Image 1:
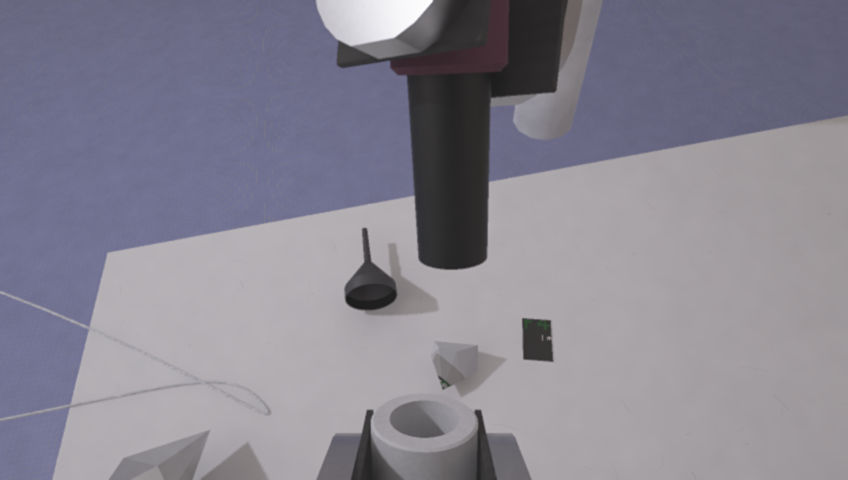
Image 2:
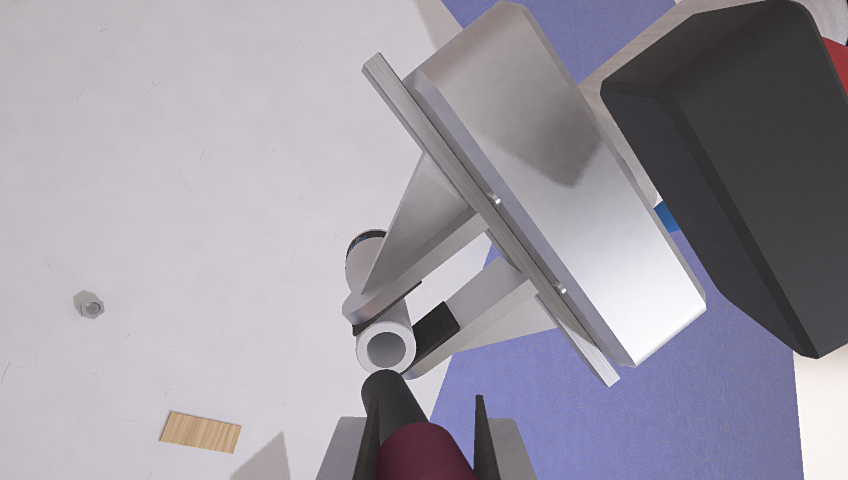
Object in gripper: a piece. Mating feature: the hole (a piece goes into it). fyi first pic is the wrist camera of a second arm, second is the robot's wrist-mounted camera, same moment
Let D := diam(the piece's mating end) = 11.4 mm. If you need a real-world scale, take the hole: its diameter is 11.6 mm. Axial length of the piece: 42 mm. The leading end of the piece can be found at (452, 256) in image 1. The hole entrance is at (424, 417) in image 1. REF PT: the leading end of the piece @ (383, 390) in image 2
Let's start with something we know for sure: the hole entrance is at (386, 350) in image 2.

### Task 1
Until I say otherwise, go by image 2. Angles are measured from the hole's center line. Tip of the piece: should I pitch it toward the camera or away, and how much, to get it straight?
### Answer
Toward, 3°
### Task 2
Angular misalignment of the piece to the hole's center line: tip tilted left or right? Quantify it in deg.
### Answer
10° left
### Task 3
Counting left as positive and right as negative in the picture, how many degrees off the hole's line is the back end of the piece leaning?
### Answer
-10°
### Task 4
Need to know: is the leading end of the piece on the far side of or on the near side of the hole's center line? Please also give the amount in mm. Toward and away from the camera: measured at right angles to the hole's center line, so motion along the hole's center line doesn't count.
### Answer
4.0 mm to the near side
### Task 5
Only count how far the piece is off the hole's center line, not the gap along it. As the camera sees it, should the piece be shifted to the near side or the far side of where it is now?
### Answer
the far side
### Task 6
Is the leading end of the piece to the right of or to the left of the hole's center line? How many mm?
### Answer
1.7 mm left
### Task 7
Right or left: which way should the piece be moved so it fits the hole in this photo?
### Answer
right
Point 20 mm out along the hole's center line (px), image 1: (425, 302)
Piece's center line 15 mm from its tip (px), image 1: (450, 160)
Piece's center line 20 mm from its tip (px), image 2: (405, 438)
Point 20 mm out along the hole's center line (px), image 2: (390, 387)
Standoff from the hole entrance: 27.6 mm
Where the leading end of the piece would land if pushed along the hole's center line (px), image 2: (379, 338)
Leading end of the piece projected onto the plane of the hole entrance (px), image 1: (450, 420)
